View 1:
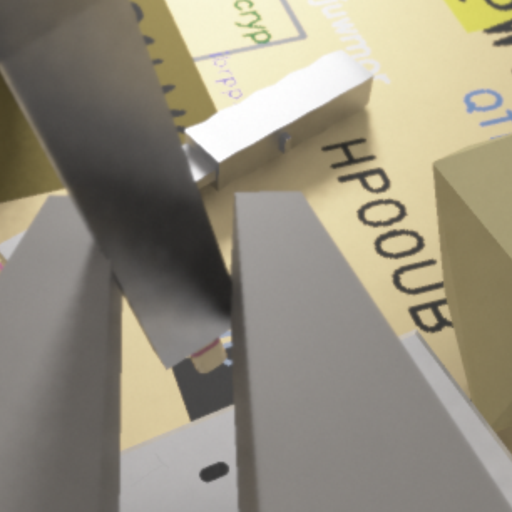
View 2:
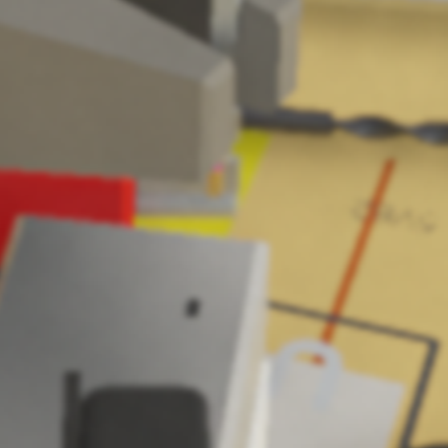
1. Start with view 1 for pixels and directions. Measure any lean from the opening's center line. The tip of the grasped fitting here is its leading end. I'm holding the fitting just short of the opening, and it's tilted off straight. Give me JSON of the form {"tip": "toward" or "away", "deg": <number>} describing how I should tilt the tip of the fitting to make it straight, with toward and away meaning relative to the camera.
{"tip": "toward", "deg": 6}
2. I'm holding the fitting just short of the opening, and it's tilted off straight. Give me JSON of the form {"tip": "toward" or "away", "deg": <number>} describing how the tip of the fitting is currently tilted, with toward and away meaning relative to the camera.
{"tip": "away", "deg": 6}
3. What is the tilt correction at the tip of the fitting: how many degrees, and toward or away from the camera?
6° toward the camera
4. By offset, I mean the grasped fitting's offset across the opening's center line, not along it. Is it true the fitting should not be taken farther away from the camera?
Yes
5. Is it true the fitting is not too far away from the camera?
No
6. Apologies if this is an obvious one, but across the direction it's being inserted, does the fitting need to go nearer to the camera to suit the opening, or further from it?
nearer
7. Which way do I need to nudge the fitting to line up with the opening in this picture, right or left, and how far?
Right, 0.8 mm
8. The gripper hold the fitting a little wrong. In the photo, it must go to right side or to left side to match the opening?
Right side
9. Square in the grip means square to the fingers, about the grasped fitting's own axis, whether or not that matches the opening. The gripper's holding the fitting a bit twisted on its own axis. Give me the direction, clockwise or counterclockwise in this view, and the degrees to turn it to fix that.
Clockwise, 29°
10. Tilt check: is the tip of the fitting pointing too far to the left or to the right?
right
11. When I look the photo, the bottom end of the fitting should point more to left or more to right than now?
left
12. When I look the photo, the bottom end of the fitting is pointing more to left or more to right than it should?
right
